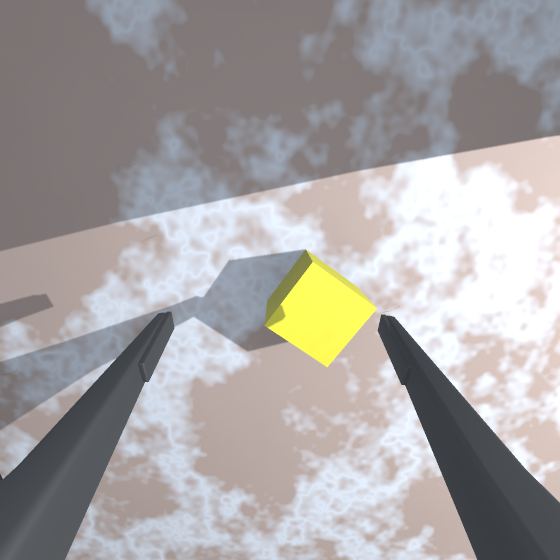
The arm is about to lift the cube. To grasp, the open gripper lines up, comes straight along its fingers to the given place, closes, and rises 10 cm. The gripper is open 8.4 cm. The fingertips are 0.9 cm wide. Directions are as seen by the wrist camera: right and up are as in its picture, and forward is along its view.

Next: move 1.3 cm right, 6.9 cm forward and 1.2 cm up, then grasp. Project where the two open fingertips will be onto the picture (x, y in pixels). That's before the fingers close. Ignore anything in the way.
(232, 286) and (364, 288)

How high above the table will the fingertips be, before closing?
0.9 cm

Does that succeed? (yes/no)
yes

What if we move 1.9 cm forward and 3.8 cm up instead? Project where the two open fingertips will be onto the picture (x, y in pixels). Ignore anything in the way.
(187, 232) and (365, 235)

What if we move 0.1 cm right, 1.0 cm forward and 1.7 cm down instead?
(183, 354) and (374, 357)
